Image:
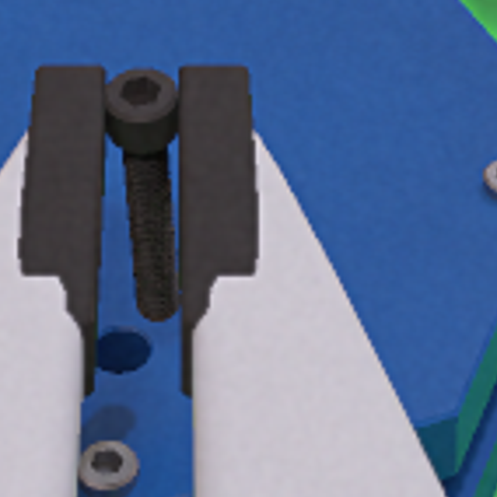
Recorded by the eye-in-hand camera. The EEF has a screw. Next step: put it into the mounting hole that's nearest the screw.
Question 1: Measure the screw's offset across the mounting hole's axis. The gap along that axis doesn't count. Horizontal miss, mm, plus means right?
3.7 mm
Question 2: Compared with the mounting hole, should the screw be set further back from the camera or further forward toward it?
Further back
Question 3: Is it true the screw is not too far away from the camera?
Yes
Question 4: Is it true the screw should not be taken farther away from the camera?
No
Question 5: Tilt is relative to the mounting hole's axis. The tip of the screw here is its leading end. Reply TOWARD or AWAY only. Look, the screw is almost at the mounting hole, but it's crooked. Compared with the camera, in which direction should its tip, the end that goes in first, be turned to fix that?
TOWARD
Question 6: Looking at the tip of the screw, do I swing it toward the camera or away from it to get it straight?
Toward
